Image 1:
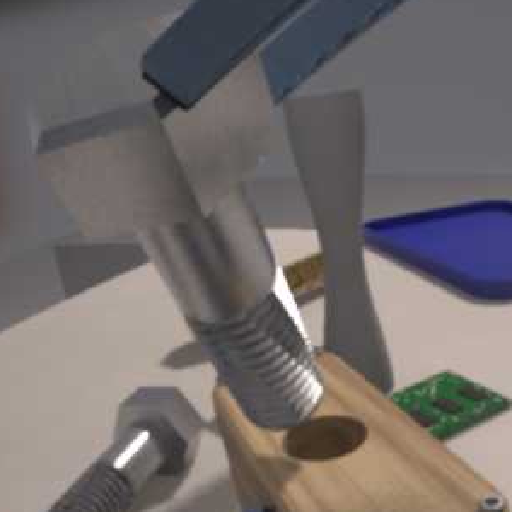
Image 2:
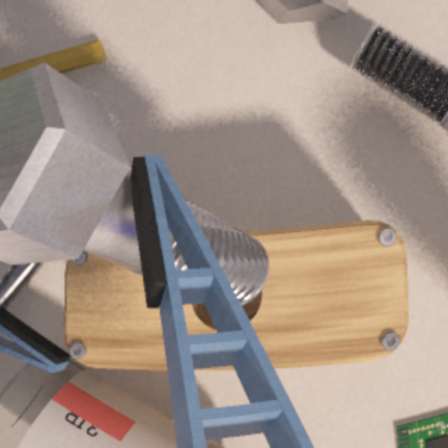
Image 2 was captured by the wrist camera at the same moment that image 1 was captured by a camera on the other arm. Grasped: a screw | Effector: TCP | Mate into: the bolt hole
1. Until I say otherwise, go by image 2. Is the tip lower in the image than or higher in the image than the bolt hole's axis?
Higher
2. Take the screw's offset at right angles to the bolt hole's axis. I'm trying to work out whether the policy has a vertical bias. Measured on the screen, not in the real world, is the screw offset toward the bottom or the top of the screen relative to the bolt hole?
Top
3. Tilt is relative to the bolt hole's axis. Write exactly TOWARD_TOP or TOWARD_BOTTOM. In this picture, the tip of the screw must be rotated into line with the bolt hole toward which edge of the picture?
TOWARD_TOP
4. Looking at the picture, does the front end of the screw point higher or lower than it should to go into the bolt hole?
lower
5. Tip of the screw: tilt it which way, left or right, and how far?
24° to the left
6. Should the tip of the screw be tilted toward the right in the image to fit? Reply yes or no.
no
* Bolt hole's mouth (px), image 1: [324, 437]
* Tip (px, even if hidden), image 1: [282, 395]
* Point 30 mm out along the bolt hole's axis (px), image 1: [304, 315]
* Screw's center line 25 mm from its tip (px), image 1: [248, 327]
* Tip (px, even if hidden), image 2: [238, 272]
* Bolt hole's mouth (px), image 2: [226, 295]
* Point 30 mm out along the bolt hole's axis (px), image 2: [211, 302]
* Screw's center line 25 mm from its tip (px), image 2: [184, 246]
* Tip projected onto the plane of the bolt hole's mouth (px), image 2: [242, 271]
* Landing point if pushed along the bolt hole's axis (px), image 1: [291, 437]
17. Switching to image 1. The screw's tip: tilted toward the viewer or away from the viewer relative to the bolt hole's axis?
Away
